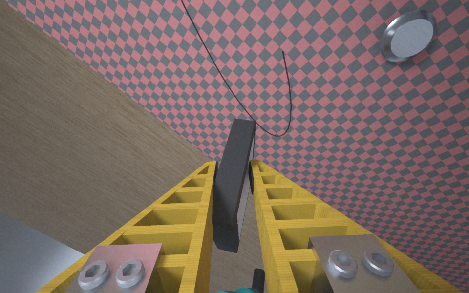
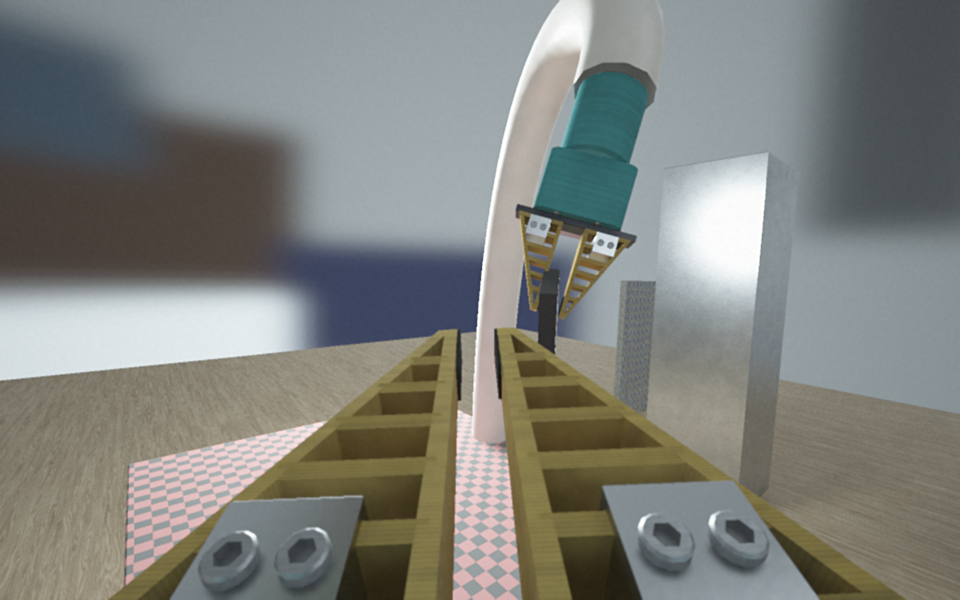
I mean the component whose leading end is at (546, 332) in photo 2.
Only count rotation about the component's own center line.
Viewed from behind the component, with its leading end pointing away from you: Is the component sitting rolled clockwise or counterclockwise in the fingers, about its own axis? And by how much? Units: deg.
clockwise, 14 deg

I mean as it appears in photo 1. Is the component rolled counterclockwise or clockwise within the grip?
clockwise

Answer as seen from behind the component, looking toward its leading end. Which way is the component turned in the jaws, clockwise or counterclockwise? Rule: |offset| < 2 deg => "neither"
clockwise

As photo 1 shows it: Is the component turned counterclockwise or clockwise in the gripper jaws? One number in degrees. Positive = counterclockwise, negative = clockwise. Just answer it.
-14
